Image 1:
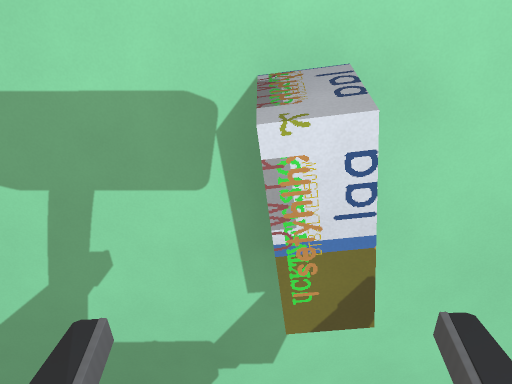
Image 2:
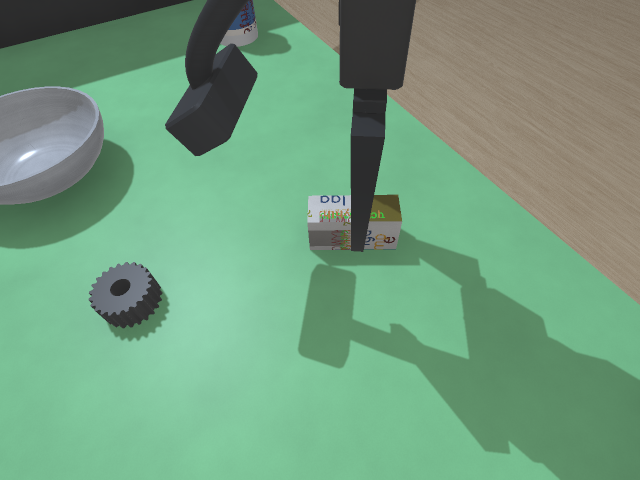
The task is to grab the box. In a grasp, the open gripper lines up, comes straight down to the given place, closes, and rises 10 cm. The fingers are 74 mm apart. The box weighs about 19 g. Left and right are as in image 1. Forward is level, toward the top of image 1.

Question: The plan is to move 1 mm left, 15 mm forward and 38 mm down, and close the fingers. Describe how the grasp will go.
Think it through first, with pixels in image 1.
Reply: Open fingertips: [137, 188] and [397, 181]
Their height above the table: 24 mm
Way in: clear.
The fingers overlap it by 13 mm from their tips.
Width at the pads: 29 mm
Once gripped, the pads press on it about 10° from head-on.
Weight: about 19 g
Center of mass: [316, 203], 10 mm horizontally from the middle of where it's gripped
The pads can hold that.
Answer: It's held firmly, and lifts cleanly.

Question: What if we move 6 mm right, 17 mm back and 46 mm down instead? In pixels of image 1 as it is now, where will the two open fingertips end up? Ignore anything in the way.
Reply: [175, 253] and [393, 248]
